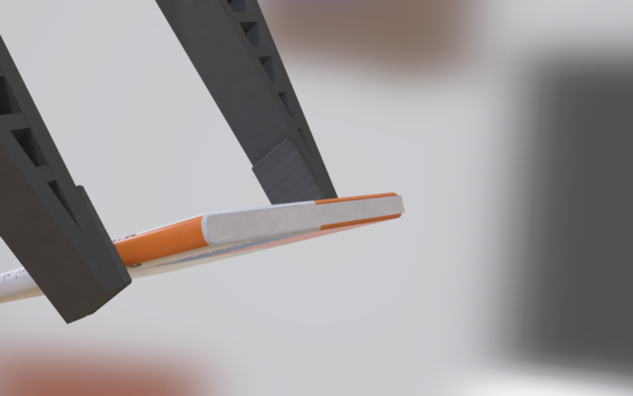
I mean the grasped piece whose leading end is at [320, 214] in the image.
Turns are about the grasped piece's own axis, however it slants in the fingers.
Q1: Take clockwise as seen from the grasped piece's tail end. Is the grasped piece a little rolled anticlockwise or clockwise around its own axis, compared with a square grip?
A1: anticlockwise
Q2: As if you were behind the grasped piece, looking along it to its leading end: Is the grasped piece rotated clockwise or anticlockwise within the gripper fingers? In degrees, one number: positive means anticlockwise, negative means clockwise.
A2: 8.2
